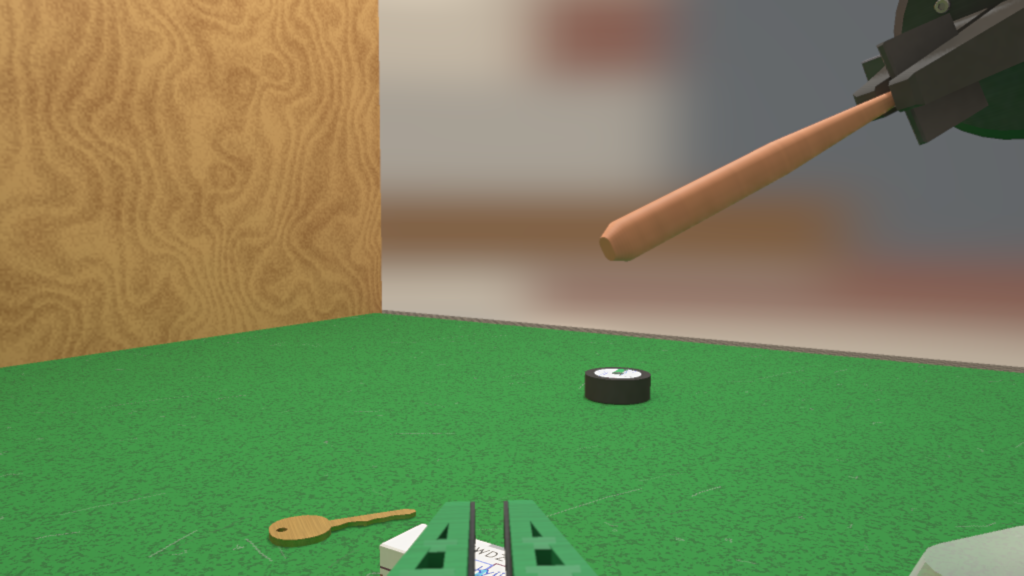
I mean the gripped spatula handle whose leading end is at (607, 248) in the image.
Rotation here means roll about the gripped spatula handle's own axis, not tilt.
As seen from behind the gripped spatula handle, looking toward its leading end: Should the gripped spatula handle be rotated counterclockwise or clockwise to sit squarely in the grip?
counterclockwise
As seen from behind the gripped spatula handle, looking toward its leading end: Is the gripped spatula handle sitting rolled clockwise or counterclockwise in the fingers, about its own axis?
clockwise
